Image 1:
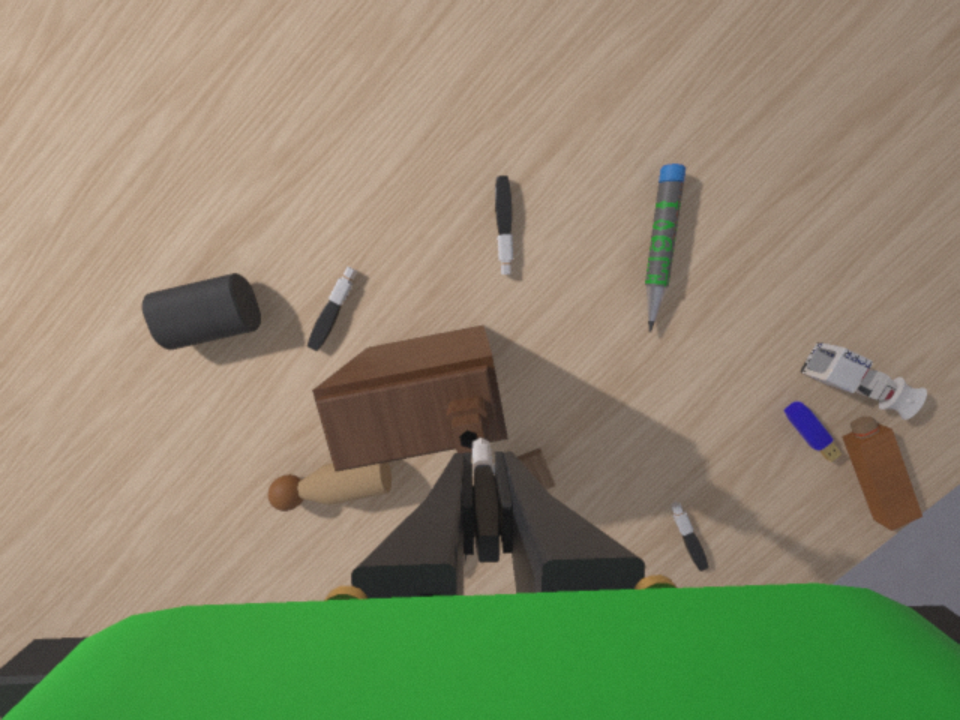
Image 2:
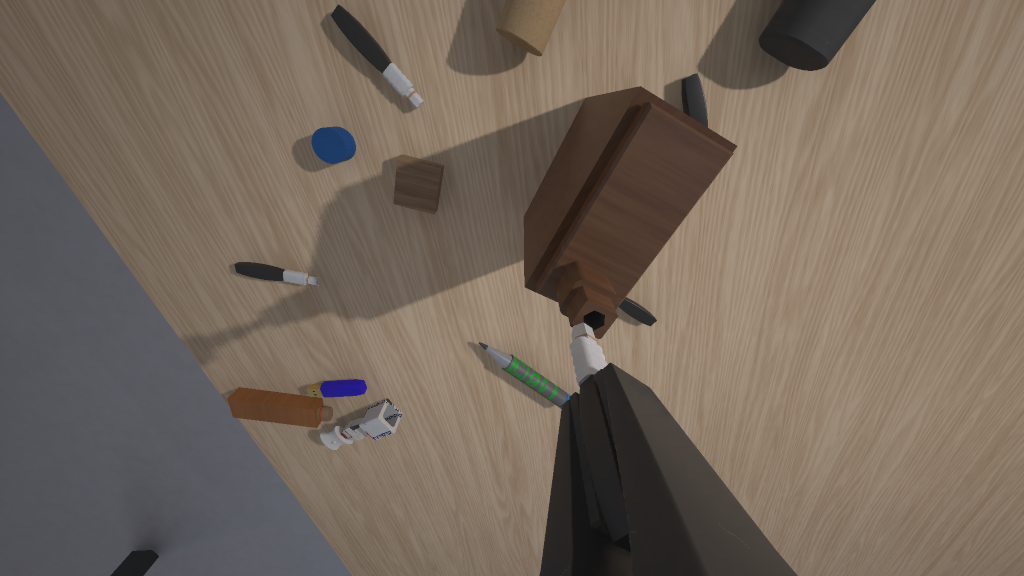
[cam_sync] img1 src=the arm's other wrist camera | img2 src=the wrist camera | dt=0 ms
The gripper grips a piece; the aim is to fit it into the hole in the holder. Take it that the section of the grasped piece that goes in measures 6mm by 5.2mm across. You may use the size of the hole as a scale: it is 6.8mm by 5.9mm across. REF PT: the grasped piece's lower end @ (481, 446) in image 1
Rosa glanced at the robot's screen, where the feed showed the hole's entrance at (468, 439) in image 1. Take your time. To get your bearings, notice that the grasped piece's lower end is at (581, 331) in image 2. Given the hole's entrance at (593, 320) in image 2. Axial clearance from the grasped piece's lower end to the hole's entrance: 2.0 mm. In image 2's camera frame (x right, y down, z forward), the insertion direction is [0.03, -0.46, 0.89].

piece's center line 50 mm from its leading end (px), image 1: (488, 543)
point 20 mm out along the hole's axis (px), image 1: (469, 467)
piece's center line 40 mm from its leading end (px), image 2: (617, 465)
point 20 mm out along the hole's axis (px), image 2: (610, 369)
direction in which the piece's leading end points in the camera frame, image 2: [0.03, -0.46, 0.89]
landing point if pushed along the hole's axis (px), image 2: (580, 327)
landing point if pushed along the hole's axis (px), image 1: (481, 443)
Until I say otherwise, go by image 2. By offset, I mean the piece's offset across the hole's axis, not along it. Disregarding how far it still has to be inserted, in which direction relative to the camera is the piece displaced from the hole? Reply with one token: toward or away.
away
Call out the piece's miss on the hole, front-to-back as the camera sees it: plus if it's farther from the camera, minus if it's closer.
+0.9 mm
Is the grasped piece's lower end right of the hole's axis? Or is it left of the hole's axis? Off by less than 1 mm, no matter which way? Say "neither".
left
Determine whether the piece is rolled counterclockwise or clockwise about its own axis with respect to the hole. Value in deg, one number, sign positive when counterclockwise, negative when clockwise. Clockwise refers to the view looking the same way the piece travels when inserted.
-10
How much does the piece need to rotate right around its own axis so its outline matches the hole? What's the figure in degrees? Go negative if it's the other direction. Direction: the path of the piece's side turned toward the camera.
-10
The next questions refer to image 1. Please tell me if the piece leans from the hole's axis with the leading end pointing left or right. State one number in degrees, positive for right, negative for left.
0
